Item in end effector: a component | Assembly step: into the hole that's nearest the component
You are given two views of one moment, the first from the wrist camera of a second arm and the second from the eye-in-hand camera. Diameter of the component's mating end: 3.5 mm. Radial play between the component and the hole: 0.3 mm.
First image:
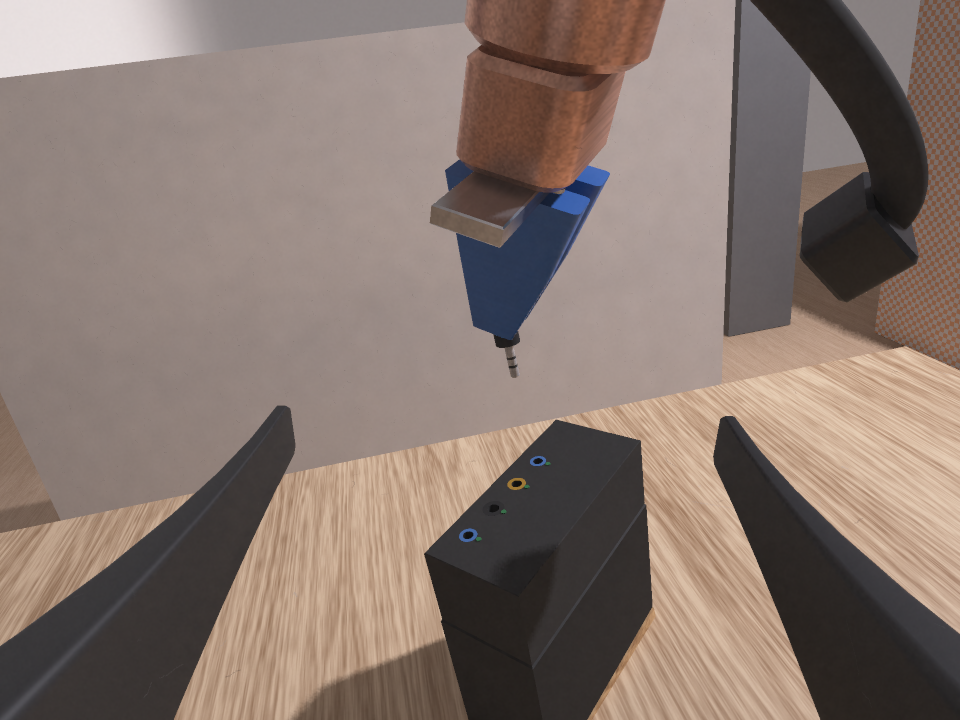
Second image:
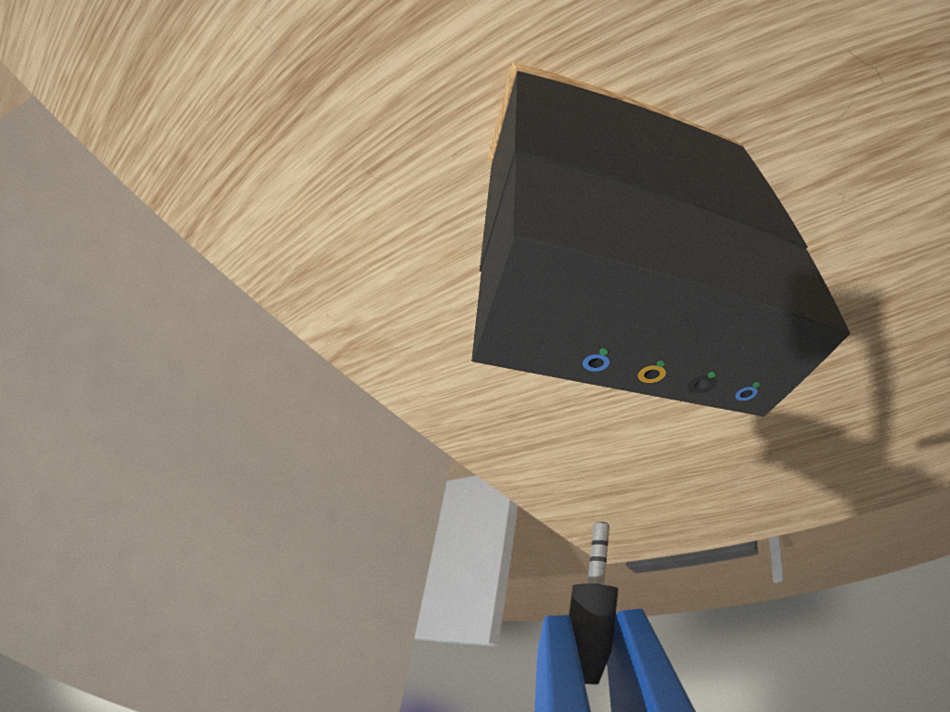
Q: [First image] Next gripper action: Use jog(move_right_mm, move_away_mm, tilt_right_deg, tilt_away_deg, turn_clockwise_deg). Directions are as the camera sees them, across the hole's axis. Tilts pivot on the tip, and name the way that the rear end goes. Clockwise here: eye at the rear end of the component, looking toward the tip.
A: jog(3.6, -1.8, 3, -7, 0)
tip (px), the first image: [515, 376]
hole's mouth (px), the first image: [537, 461]
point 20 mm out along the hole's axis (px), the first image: [531, 420]
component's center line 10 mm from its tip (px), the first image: [510, 352]
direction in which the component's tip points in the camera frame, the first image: [0.22, 0.92, 0.34]
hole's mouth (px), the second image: [596, 362]
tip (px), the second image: [601, 522]
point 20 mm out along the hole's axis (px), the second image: [601, 432]
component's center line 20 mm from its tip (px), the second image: [592, 615]
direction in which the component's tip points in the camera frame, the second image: [0.17, -0.83, 0.53]
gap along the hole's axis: 40.0 mm
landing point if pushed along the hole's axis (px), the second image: [593, 372]
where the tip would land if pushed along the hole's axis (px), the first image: [528, 459]
